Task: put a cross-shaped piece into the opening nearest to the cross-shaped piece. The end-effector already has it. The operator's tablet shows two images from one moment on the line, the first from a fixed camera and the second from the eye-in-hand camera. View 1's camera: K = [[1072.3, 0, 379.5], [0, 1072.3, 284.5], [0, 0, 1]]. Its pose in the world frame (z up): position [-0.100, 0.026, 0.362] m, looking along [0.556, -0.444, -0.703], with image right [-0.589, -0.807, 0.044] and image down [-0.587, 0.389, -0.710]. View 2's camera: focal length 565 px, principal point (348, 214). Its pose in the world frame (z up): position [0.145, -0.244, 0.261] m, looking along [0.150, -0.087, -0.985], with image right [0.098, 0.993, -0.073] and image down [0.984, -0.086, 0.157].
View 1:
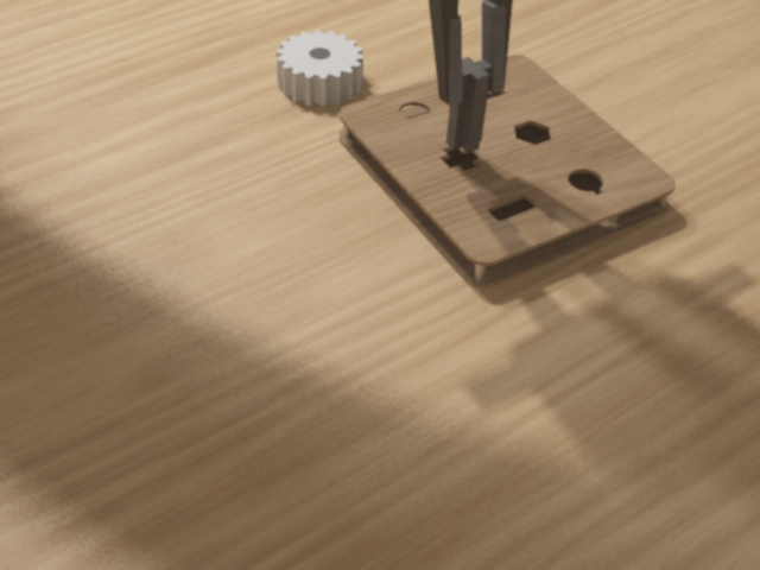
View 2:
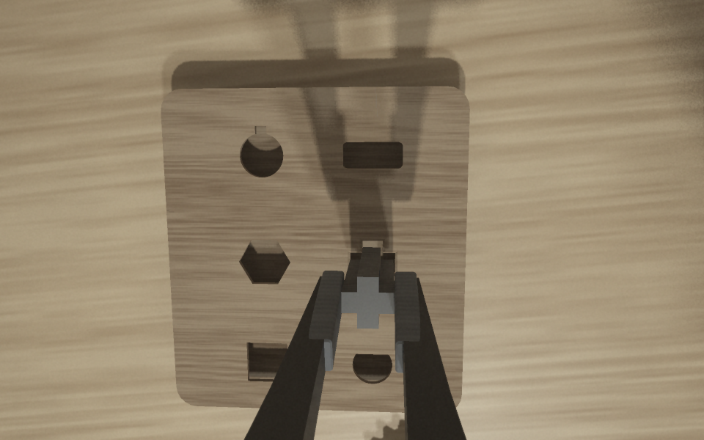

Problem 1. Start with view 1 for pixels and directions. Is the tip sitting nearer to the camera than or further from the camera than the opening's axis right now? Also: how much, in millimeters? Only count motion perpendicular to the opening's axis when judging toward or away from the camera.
0 mm

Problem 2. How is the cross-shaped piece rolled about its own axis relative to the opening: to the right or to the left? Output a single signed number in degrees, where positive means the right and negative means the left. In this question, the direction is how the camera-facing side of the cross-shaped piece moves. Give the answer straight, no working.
0

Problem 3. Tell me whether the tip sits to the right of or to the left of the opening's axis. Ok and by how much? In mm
0 mm

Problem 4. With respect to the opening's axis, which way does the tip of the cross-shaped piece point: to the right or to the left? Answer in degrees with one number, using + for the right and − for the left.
0
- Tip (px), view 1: (463, 141)
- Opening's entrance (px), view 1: (461, 157)
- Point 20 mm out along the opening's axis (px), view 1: (465, 122)
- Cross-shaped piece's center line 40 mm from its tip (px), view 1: (472, 69)
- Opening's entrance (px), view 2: (372, 263)
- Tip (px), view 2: (371, 268)
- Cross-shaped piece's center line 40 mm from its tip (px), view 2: (368, 301)
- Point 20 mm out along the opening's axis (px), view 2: (370, 277)
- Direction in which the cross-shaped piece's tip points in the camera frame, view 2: [0.07, -0.16, 0.99]
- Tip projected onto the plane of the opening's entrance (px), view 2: (372, 262)
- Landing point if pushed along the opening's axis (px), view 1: (461, 157)
